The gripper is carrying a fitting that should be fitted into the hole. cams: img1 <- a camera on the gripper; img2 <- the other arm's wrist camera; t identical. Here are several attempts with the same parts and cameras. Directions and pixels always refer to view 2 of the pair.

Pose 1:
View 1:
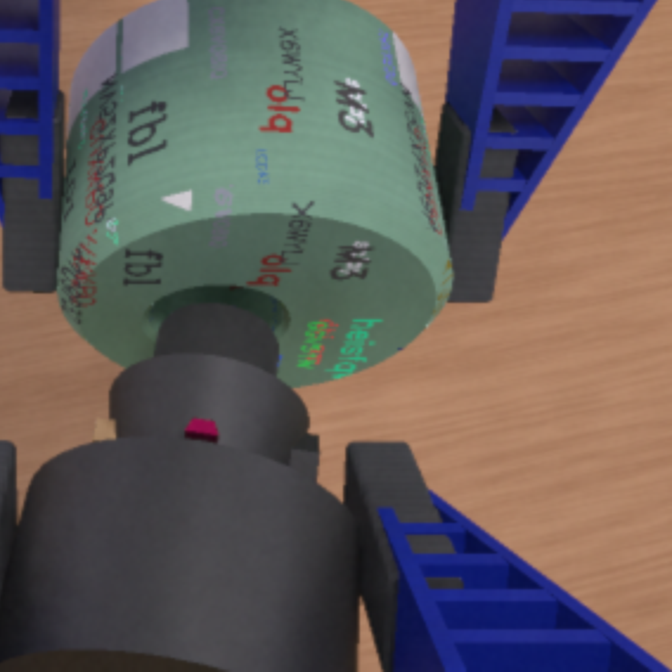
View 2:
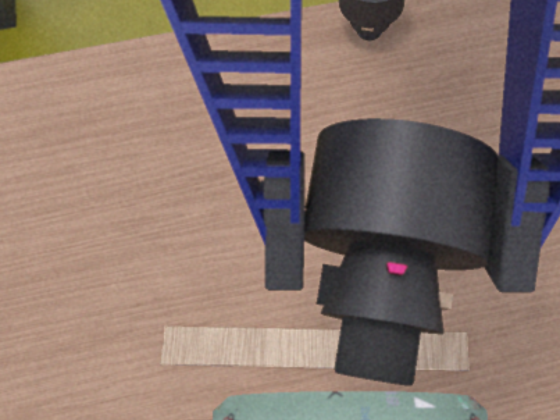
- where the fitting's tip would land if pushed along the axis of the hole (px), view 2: [373, 398]
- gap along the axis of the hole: 0.0035 m

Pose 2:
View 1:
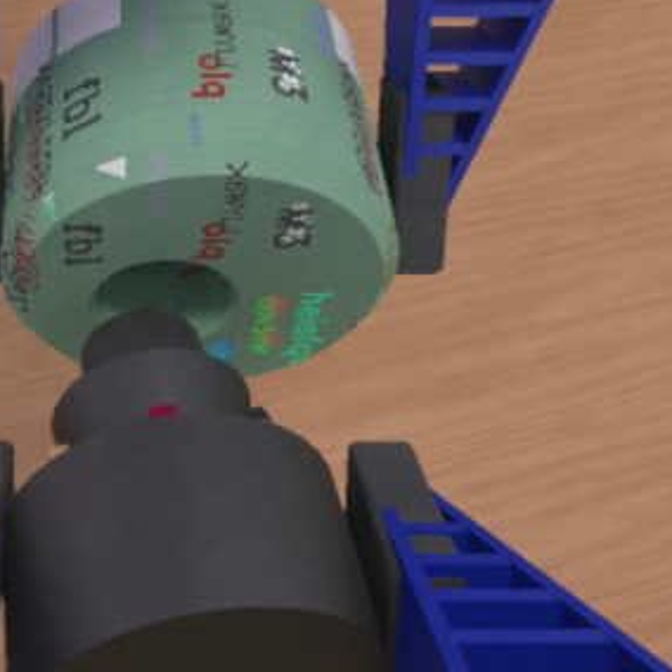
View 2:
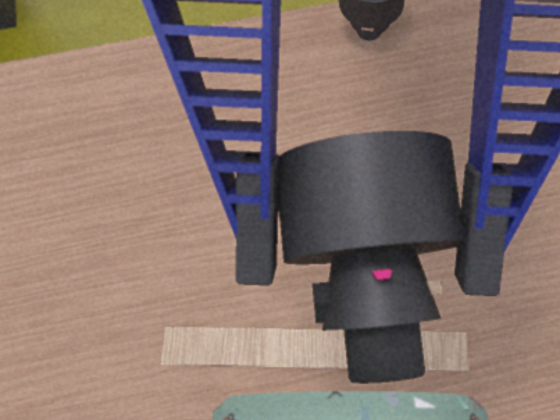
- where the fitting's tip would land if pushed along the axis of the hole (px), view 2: [387, 400]
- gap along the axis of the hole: 0.0042 m

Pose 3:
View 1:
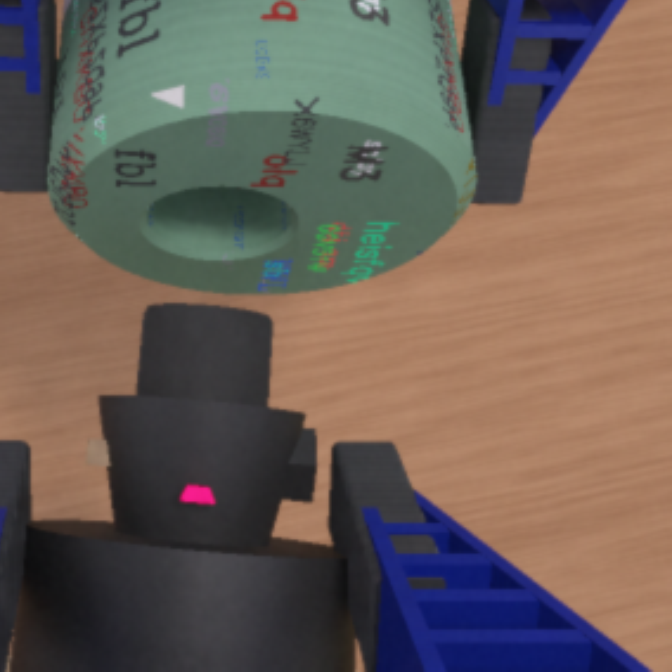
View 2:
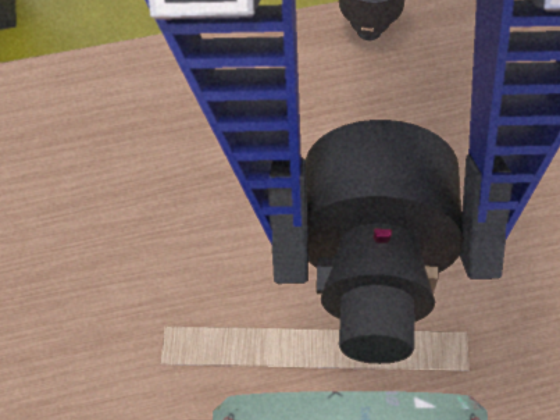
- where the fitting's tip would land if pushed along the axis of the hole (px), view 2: [377, 400]
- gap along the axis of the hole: 0.0098 m

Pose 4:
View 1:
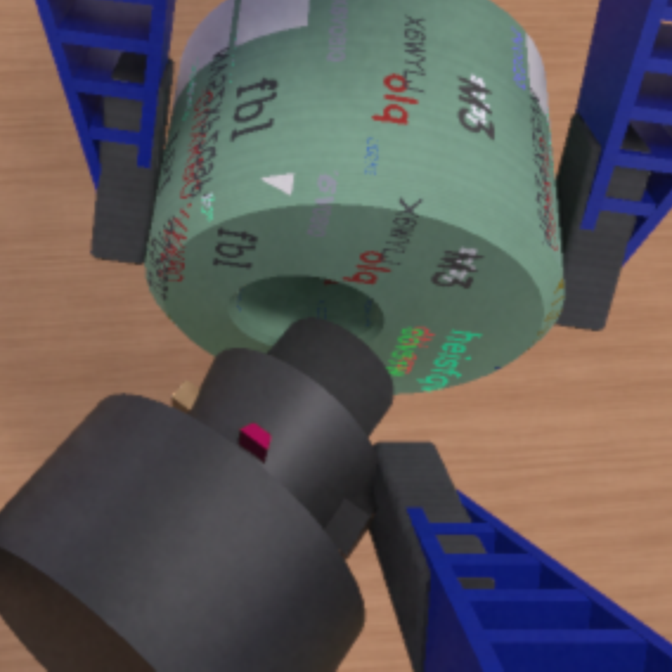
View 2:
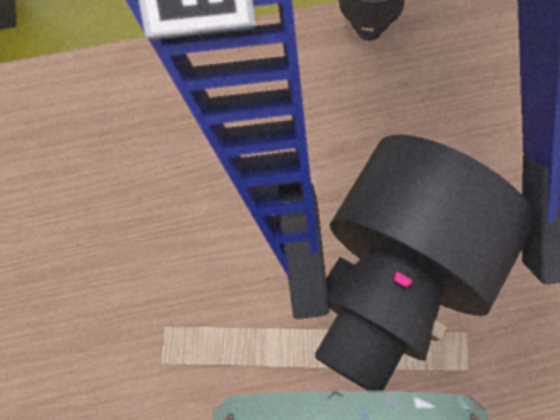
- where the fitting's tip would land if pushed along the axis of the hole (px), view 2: [346, 399]
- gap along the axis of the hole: 0.0044 m
